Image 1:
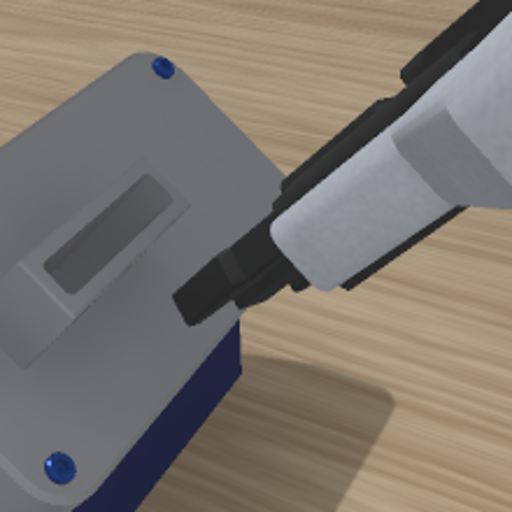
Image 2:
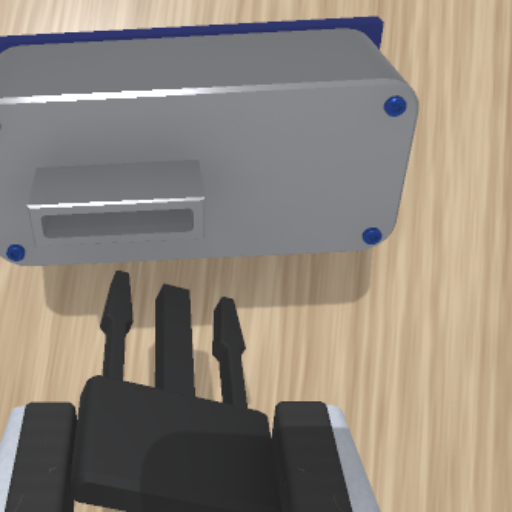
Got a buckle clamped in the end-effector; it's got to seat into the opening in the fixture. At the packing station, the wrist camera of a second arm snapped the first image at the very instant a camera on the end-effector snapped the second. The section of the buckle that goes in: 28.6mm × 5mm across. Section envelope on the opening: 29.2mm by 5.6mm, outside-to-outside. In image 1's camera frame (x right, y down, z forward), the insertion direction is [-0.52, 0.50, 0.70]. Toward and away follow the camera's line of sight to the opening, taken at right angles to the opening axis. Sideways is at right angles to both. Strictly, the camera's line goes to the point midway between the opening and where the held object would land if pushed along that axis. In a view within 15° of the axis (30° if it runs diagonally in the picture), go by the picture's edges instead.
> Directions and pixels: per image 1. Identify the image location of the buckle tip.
[241, 292]
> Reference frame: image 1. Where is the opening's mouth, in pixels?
[112, 230]
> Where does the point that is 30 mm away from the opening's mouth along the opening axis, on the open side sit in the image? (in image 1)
[248, 88]
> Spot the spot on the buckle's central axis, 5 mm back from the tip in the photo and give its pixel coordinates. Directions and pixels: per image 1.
[263, 274]
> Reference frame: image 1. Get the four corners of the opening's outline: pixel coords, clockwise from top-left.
[40, 265], [147, 171], [175, 199], [71, 297]
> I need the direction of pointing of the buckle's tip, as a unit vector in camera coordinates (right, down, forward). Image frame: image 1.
[-0.52, 0.45, 0.72]
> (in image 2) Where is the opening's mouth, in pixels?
[117, 223]
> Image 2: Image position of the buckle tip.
[172, 292]
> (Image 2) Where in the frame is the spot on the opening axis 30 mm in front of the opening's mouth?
[113, 348]
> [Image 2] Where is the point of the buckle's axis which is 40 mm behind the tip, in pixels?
[176, 488]
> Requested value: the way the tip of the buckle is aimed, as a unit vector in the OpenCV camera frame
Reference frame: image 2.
[0.02, -0.55, 0.83]
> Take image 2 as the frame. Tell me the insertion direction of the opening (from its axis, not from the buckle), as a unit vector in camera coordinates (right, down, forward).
[-0.01, -0.52, 0.85]
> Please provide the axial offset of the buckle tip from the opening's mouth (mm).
0.5 mm
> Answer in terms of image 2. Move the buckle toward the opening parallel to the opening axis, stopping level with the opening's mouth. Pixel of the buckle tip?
[172, 291]
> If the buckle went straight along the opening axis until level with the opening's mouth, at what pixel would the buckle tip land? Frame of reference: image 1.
[239, 293]
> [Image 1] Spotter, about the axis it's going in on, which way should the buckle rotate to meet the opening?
Counterclockwise
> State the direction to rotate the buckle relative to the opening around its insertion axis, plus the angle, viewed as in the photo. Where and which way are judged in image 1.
counterclockwise, 21.0°
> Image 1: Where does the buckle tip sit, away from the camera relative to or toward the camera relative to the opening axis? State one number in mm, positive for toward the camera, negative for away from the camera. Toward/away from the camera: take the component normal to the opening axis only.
-10.6
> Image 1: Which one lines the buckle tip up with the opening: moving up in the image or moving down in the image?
Up
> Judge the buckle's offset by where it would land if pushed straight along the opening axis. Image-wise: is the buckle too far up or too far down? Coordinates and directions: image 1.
Too far down
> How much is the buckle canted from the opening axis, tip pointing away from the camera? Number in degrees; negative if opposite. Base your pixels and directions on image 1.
+2.0
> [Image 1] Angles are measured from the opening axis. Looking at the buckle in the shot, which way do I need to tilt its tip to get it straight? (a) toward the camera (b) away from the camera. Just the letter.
a
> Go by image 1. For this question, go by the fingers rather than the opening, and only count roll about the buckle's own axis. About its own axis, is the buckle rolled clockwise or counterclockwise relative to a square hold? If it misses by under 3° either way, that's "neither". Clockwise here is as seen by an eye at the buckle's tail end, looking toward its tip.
Clockwise
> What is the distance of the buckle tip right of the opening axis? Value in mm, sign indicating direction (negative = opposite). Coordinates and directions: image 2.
+10.6
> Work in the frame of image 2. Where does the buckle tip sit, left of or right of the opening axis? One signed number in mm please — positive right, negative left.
+10.6
